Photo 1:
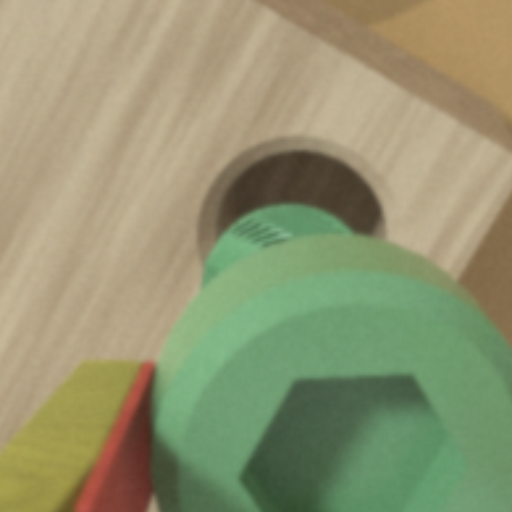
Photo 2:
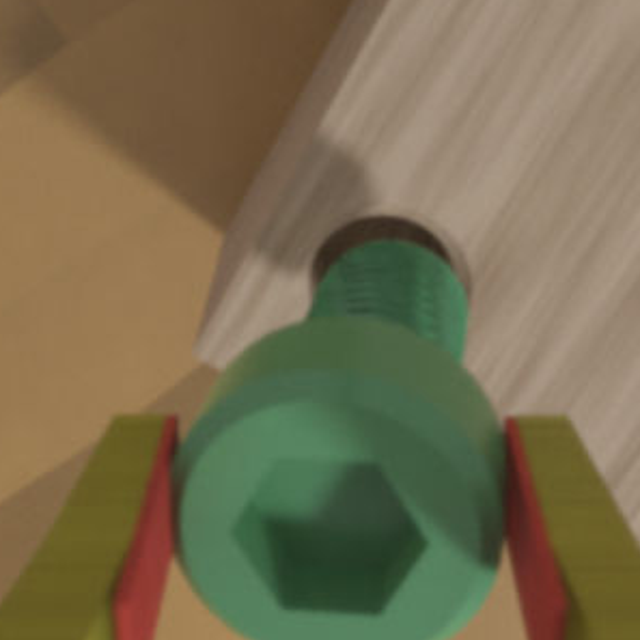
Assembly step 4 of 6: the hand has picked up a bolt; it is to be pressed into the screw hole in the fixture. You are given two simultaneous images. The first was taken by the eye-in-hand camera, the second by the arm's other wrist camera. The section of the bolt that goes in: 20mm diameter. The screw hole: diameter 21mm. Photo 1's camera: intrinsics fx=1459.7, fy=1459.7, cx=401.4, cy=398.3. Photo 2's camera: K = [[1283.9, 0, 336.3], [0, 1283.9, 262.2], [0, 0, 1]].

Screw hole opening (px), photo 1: (300, 239)
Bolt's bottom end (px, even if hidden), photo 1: (288, 287)
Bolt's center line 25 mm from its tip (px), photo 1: (312, 354)
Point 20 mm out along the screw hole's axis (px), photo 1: (293, 281)
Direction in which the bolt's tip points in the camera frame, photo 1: [-0.16, -0.33, 0.93]
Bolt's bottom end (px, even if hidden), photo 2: (391, 309)
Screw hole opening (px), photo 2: (382, 290)
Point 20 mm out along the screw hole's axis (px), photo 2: (387, 348)
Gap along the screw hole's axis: 13.3 mm
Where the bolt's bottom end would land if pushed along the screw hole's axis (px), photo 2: (388, 273)
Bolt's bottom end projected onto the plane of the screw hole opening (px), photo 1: (293, 259)
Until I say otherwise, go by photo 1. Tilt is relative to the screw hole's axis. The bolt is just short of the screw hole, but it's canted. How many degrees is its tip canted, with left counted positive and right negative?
+8°
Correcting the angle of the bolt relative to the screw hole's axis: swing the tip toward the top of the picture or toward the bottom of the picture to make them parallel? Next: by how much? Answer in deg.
0 degrees
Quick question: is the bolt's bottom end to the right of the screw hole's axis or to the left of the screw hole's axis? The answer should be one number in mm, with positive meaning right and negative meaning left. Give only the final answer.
-0.9
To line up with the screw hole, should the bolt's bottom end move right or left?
Right
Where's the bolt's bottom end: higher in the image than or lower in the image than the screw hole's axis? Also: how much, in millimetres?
2.5 mm lower
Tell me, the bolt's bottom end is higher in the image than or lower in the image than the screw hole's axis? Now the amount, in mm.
2.5 mm lower
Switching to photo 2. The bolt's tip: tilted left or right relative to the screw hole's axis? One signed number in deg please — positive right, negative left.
8
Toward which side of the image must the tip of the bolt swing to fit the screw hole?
Left
